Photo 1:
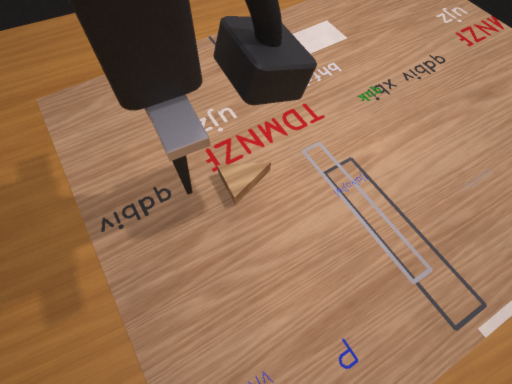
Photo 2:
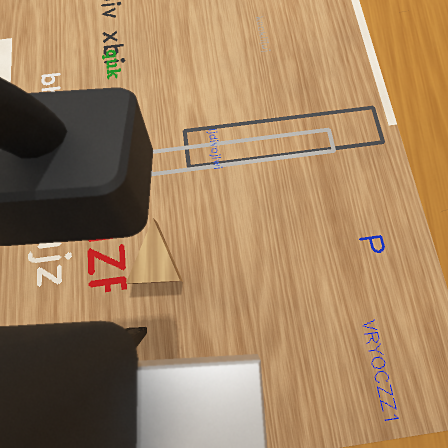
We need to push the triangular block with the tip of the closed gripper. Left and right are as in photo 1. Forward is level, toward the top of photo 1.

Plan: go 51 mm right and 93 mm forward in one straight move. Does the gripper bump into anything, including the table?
No.
